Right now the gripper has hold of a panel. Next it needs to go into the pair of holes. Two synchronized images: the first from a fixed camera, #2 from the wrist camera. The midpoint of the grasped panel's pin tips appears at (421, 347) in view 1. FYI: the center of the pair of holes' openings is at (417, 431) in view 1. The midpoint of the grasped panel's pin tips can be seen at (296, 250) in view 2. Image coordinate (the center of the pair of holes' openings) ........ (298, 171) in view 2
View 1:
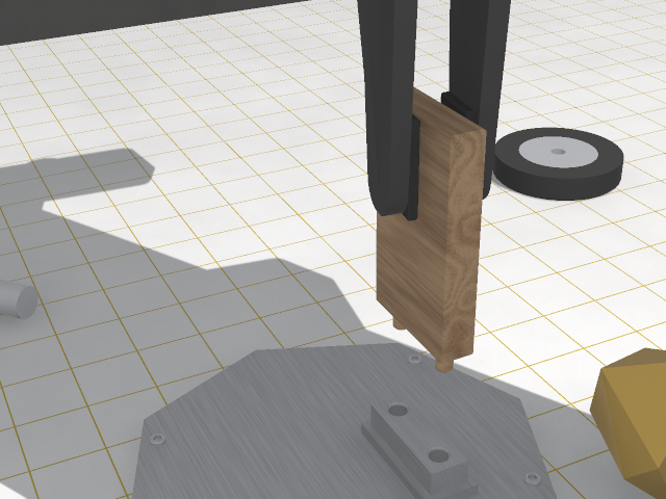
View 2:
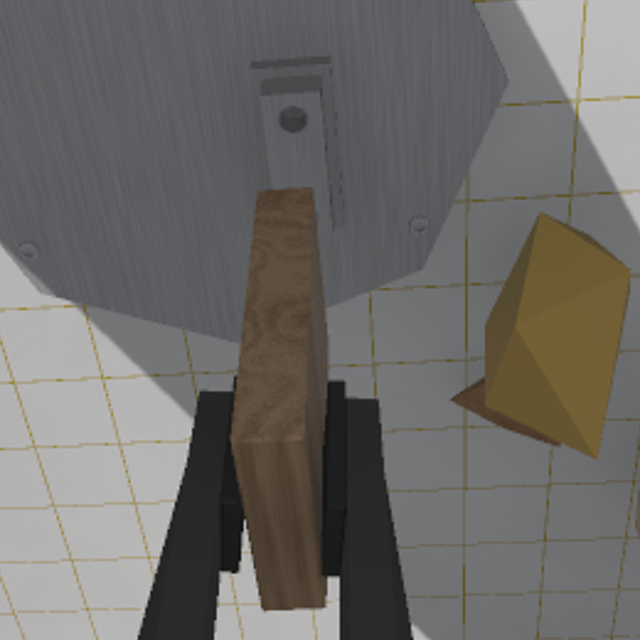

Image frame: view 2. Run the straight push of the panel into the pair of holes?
Yes. It's lined up and straight, so push it straight in.

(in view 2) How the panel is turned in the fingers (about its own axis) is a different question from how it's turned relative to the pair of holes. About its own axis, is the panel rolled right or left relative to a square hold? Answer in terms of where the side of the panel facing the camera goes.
Left
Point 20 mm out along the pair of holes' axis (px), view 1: (419, 368)
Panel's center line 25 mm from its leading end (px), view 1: (424, 259)
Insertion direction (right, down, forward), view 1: [0.02, 0.87, 0.48]
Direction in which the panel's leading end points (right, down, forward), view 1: [0.02, 0.87, 0.48]
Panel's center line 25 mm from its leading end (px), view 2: (291, 342)
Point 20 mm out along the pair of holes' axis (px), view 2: (295, 229)
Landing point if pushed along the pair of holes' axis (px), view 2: (300, 171)
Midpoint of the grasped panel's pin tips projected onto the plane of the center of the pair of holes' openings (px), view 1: (419, 431)
